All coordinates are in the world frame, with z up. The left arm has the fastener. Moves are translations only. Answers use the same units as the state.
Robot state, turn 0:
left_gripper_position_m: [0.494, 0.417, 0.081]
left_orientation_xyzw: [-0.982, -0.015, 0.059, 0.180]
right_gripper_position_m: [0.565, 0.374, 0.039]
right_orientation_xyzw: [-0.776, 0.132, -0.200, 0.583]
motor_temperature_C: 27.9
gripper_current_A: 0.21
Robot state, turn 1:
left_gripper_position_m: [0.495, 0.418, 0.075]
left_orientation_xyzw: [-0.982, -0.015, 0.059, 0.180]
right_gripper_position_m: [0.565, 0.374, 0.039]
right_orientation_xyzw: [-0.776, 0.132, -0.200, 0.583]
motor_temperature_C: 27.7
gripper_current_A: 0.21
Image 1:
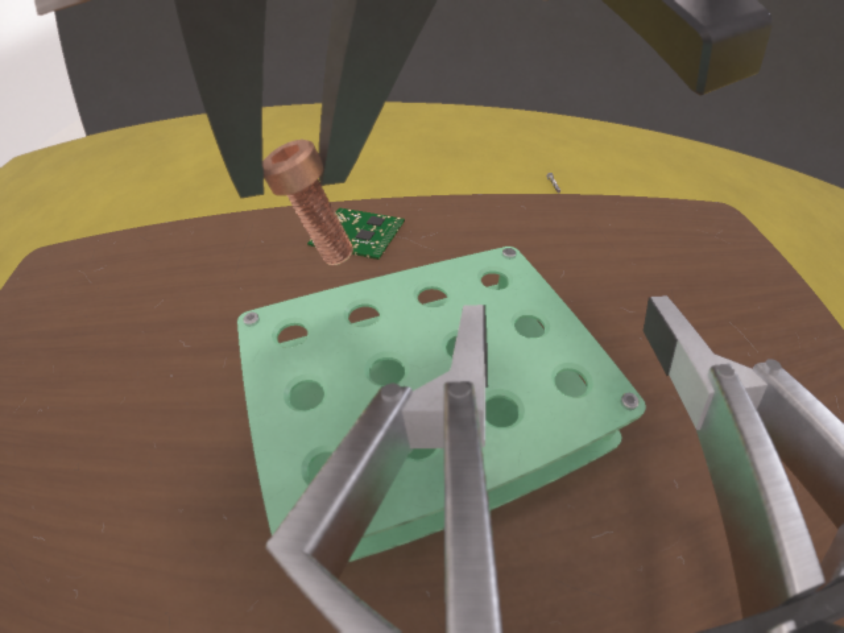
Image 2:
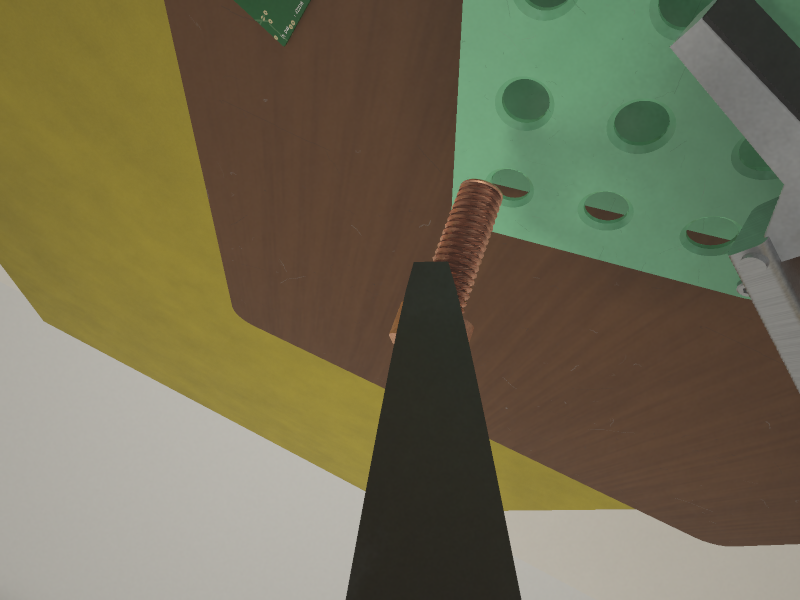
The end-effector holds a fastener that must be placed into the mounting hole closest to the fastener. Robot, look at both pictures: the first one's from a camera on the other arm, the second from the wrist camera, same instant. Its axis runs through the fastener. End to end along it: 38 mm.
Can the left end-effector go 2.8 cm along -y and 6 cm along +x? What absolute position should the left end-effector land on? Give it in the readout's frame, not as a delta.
[0.555, 0.390, 0.075]
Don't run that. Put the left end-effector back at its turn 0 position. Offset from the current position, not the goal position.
[-0.001, -0.001, 0.006]
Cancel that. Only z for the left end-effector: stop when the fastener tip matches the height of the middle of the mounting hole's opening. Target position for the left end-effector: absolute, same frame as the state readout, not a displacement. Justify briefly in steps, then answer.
Now at [0.495, 0.418, 0.075]
Move by [0.000, 0.000, -0.026]
x: 0.495 + 0.000 = 0.495
y: 0.418 + 0.000 = 0.418
z: 0.075 - 0.026 = 0.049
Final answer: [0.495, 0.418, 0.049]
